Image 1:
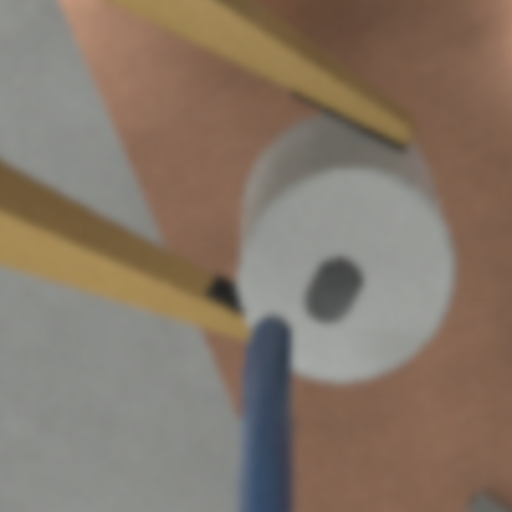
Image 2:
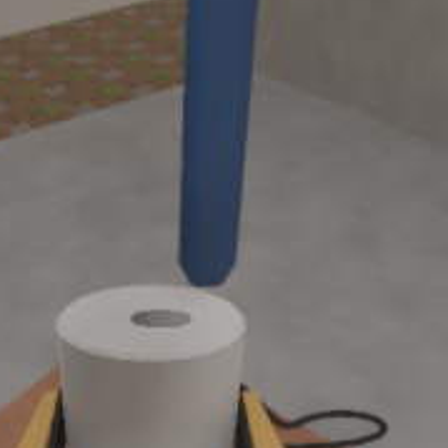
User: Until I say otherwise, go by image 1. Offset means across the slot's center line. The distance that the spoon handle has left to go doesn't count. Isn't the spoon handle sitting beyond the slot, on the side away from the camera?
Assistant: Yes
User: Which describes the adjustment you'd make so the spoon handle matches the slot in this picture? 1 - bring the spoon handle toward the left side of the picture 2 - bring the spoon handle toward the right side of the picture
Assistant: 2
